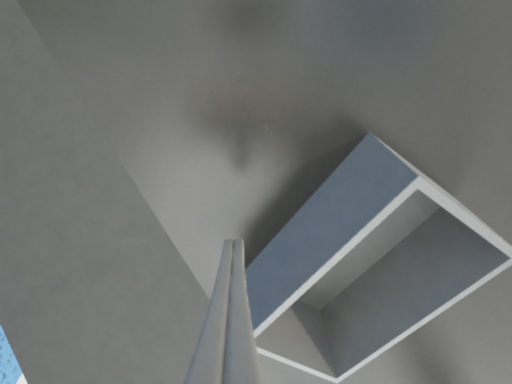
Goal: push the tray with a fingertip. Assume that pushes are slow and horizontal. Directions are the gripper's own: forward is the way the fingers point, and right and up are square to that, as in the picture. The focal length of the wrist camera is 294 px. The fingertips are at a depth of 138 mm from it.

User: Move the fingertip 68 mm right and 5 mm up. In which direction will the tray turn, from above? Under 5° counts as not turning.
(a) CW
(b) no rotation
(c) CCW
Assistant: a

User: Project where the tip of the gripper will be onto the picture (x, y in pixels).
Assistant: [381, 232]

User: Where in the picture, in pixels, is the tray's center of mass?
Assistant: [349, 260]

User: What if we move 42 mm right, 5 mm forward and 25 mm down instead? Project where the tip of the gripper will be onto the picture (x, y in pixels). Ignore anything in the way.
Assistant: [316, 273]

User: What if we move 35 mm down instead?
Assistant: [238, 295]

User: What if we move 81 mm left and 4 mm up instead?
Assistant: [57, 245]

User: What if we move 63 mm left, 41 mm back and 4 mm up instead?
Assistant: [43, 326]

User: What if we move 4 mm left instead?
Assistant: [226, 246]
